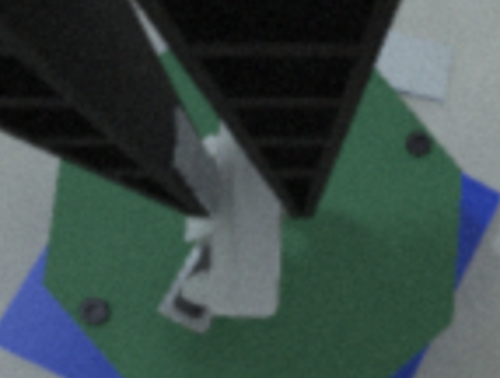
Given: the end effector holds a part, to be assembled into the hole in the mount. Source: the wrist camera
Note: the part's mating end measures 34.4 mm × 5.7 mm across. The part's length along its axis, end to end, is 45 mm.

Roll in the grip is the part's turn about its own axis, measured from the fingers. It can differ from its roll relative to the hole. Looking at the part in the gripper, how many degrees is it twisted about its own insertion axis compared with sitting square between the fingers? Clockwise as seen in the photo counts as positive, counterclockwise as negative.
4°
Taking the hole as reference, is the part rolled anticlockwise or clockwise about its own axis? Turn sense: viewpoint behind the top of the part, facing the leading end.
anticlockwise
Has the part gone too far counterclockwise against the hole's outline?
Yes
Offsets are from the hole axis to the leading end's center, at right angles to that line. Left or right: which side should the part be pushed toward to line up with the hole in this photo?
right
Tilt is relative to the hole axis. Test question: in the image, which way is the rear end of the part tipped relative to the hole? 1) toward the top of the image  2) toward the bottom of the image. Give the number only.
2
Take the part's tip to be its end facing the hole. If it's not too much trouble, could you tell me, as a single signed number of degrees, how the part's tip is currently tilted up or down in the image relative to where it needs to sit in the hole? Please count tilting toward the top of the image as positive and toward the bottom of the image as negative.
+8°
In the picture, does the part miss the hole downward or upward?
It misses upward in the picture.
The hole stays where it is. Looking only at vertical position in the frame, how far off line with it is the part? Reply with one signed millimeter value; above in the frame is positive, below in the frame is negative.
+2.6 mm
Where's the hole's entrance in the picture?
x=224, y=243
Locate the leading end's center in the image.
x=199, y=226
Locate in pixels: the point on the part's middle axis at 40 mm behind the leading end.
x=252, y=207
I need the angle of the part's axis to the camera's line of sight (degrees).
14°
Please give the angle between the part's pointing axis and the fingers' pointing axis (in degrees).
32°
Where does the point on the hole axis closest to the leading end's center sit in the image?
x=224, y=239
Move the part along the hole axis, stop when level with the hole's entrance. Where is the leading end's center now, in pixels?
x=200, y=230
